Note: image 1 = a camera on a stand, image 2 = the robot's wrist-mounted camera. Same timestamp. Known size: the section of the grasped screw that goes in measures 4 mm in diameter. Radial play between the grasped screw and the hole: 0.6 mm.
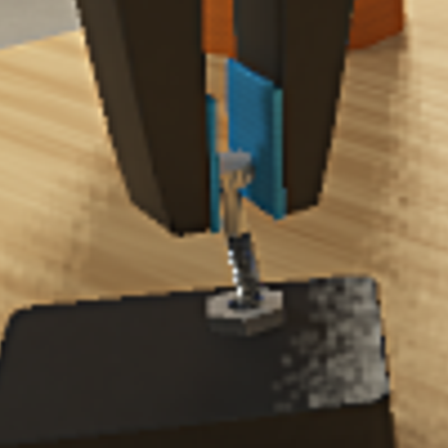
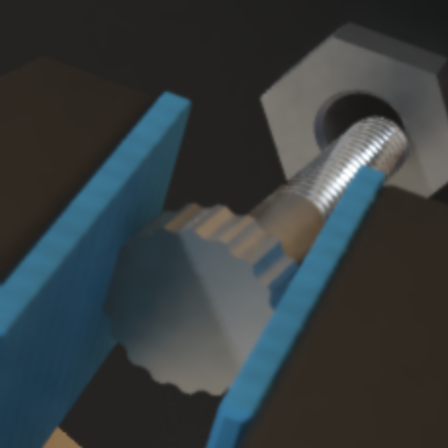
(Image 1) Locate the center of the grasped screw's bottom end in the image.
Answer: (252, 299)

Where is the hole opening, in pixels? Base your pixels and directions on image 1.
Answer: (245, 303)

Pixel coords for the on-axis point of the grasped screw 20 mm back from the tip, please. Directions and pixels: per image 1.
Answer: (226, 187)

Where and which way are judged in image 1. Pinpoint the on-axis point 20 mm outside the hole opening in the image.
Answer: (230, 187)

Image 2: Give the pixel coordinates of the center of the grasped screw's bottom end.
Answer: (380, 144)

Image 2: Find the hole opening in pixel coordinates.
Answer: (362, 134)

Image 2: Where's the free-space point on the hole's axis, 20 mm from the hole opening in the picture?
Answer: (244, 280)

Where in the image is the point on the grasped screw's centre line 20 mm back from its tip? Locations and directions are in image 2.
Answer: (227, 278)

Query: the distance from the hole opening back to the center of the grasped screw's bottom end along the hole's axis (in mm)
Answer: 0.3 mm

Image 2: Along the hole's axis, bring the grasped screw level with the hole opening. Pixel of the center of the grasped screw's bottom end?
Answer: (381, 142)

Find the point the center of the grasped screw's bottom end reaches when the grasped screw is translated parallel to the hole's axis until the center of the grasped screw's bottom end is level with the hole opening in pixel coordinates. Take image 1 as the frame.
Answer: (252, 300)

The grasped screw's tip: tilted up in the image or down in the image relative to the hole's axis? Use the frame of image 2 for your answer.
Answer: Down

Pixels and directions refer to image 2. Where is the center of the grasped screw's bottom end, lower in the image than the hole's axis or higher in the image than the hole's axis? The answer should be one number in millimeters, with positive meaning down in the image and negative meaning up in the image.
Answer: +0.5

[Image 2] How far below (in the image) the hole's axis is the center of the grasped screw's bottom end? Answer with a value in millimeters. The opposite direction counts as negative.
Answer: +0.5

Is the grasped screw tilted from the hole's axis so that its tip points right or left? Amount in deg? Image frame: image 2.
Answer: Right, 6°

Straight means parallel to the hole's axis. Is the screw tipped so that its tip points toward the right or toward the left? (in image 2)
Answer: Its tip points toward the right.

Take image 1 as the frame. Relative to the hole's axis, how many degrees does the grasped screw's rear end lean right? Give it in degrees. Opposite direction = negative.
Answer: -5
